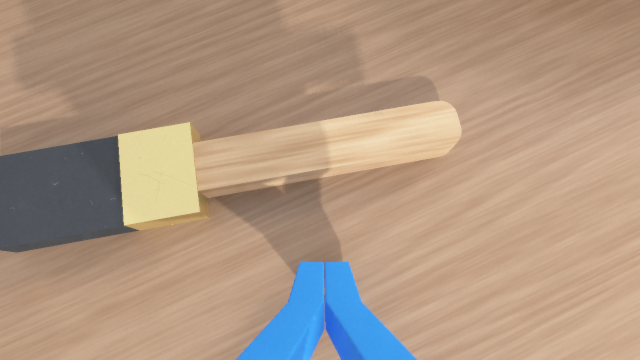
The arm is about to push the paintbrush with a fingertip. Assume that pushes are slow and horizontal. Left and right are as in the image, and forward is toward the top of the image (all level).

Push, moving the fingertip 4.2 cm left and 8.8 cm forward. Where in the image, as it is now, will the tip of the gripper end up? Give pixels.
(218, 48)

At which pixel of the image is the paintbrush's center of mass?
(204, 170)

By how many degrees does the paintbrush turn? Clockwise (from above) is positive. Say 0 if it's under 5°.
-47

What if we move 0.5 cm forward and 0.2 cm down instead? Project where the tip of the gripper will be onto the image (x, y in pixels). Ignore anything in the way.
(324, 260)

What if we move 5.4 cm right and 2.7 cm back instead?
(486, 358)
